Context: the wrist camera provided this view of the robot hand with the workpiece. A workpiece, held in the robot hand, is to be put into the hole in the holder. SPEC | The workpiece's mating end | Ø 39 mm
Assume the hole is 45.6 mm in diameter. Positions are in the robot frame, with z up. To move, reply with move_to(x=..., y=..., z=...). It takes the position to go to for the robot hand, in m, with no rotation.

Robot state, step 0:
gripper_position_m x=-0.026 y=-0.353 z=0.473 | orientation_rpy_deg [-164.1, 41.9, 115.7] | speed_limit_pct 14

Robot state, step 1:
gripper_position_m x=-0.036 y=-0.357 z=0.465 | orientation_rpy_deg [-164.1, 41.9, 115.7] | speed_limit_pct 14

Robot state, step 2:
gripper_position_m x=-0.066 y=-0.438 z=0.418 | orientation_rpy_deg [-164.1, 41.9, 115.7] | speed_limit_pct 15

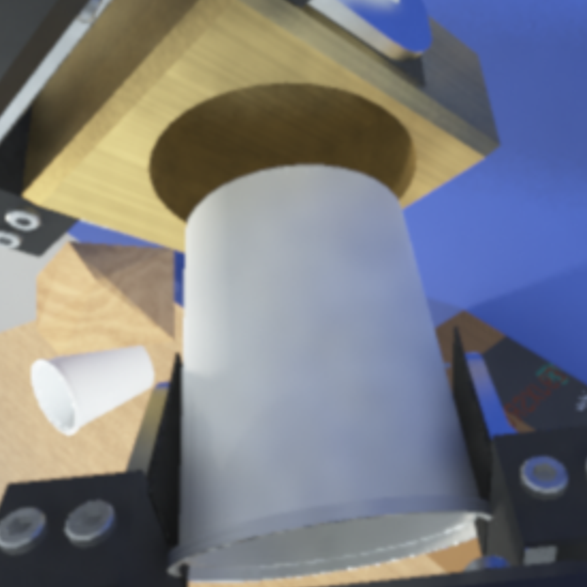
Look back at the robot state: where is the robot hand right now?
x=-0.066 y=-0.438 z=0.418
